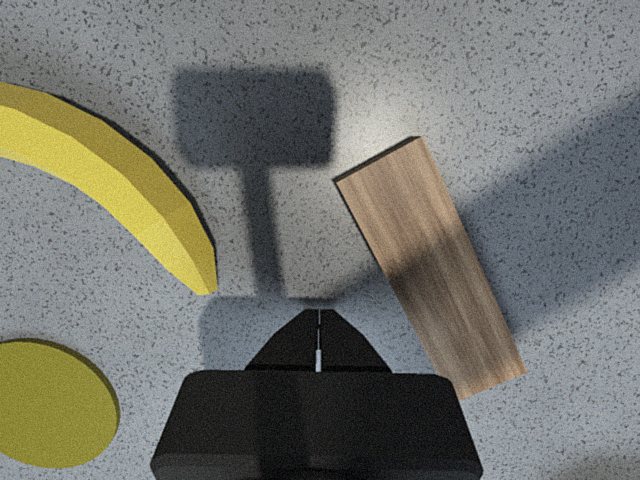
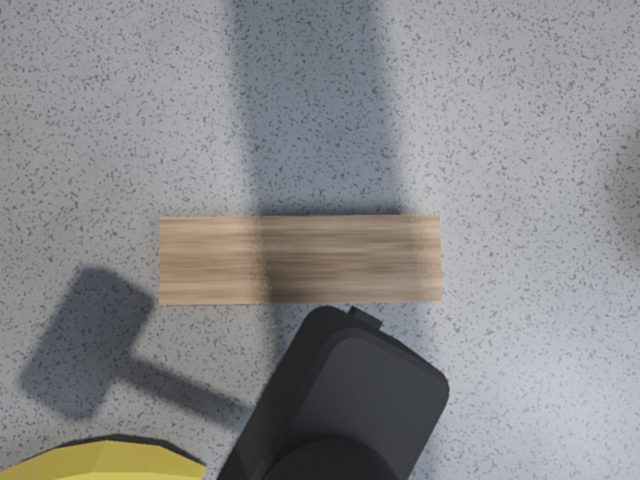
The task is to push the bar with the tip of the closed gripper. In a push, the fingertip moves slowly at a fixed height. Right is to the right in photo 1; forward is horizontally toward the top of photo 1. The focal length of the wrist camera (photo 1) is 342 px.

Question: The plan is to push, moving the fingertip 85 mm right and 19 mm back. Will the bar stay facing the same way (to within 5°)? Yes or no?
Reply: No

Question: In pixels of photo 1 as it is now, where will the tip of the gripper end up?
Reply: (483, 344)

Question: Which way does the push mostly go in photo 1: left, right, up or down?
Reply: right

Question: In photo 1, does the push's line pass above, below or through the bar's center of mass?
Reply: Below it
